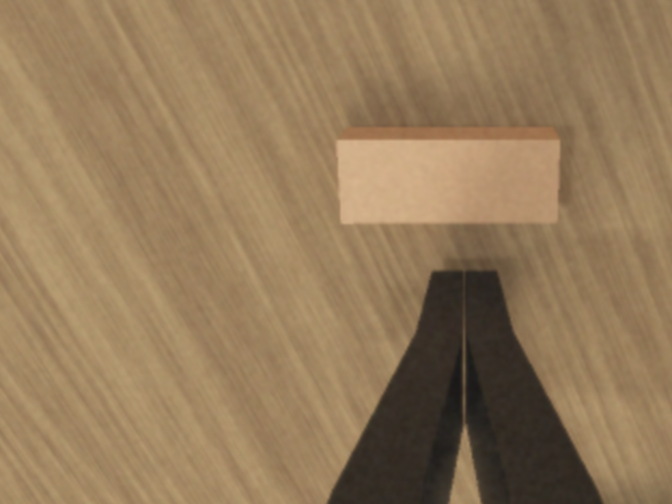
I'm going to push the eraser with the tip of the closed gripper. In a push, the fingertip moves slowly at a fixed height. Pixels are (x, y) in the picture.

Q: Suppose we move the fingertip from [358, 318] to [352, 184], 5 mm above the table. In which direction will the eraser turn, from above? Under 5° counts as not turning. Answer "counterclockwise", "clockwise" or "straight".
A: clockwise

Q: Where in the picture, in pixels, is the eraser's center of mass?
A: [449, 174]

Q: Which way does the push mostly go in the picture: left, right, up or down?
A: up
